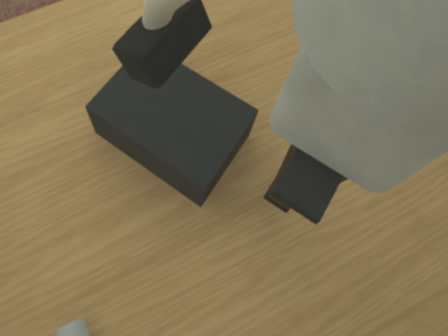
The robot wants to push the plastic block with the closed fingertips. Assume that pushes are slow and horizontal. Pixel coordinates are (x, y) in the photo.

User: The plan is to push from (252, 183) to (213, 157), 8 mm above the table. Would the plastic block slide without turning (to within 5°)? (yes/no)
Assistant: yes
